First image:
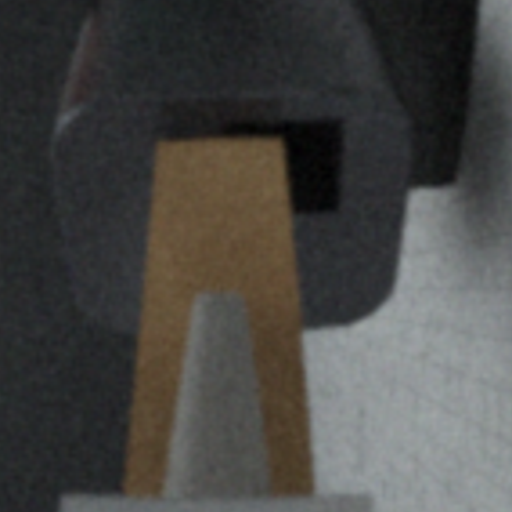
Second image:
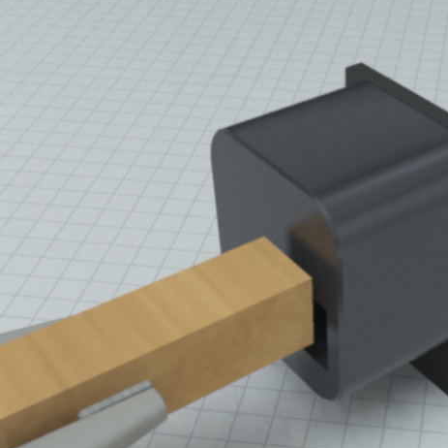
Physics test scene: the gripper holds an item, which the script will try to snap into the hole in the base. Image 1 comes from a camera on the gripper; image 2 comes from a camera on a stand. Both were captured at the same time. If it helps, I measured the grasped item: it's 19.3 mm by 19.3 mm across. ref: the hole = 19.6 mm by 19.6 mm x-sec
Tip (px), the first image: [220, 188]
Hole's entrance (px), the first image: [283, 169]
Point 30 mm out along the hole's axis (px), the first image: [297, 301]
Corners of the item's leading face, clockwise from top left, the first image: [158, 141], [281, 138], [277, 232], [163, 233]
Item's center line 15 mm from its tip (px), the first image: [220, 251]
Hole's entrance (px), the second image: [303, 320]
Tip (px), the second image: [288, 289]
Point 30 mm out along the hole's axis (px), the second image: [194, 373]
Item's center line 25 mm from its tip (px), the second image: [193, 332]
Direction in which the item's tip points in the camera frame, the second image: [0.78, -0.36, 0.51]
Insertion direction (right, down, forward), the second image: [0.78, -0.36, 0.51]
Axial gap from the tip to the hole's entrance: 3.2 mm
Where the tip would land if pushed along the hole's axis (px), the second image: [300, 284]
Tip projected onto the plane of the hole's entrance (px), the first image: [220, 176]
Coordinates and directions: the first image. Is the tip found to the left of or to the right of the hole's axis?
Left
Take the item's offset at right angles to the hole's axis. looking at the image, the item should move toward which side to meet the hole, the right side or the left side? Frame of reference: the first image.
the right side
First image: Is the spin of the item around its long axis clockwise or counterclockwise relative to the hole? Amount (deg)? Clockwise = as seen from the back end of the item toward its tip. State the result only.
Clockwise, 1°
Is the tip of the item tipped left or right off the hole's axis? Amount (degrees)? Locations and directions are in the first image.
0°
